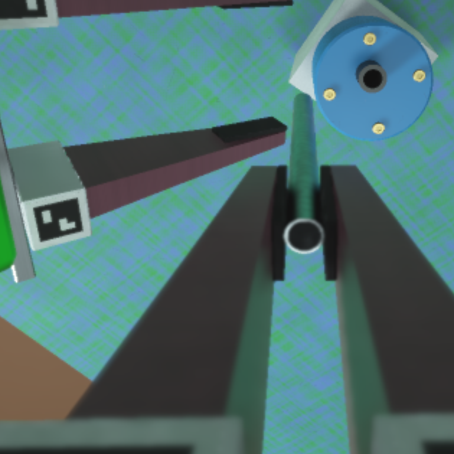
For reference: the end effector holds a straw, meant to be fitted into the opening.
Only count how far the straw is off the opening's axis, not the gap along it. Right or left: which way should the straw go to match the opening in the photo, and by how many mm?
Right, 35 mm
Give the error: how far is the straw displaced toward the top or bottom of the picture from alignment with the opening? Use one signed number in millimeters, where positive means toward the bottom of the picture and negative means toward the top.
-3 mm
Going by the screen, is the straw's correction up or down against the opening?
The correction is down on the screen.
